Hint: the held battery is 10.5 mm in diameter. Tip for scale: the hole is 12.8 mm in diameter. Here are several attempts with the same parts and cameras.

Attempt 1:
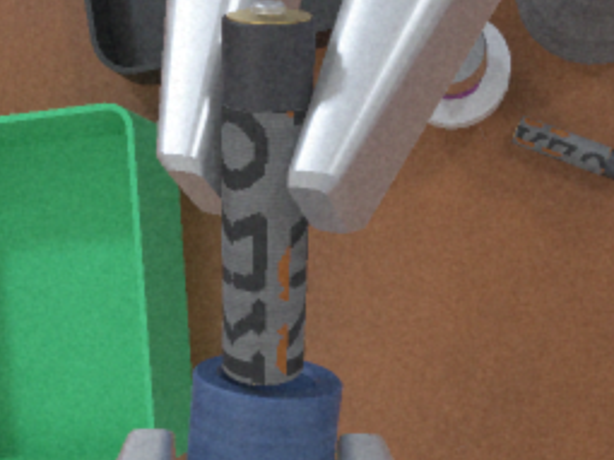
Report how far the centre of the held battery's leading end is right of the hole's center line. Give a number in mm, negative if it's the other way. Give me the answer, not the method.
-0.8
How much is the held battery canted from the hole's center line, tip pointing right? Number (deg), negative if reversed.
3.9
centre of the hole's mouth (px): (268, 374)
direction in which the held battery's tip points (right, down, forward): [0.00, 0.89, 0.46]

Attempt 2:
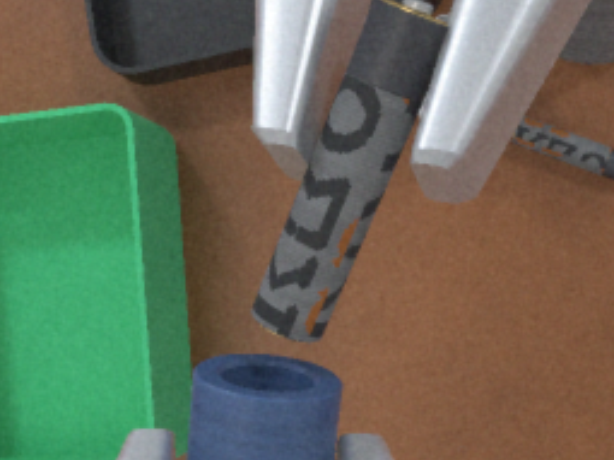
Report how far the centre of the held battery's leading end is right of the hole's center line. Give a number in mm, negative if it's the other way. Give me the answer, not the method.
1.7
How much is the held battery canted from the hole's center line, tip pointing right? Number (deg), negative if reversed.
-15.8
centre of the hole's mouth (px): (268, 374)
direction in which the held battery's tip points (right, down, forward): [-0.34, 0.86, 0.38]

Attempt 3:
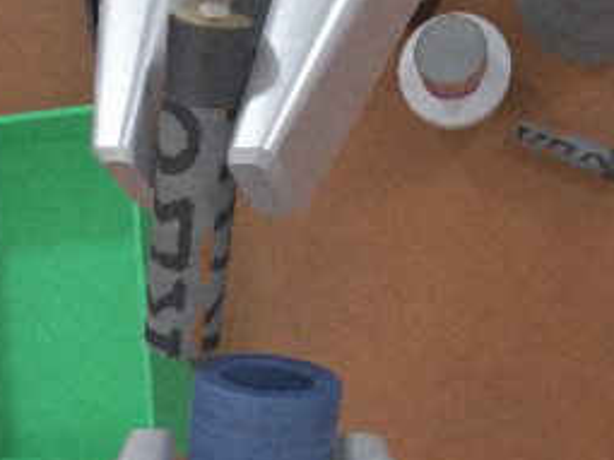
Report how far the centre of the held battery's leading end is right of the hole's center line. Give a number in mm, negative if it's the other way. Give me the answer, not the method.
-12.2
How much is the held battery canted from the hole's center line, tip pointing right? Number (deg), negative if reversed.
-1.8
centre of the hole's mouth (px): (268, 374)
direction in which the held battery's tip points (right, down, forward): [-0.11, 0.88, 0.47]

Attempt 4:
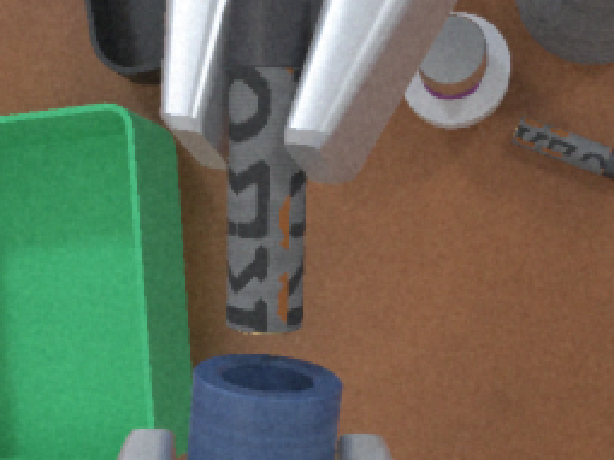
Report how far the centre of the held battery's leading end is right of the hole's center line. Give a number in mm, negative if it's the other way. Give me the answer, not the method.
-1.1
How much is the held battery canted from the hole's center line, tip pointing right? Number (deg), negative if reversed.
4.3
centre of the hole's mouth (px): (268, 374)
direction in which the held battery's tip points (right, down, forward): [-0.01, 0.97, 0.25]
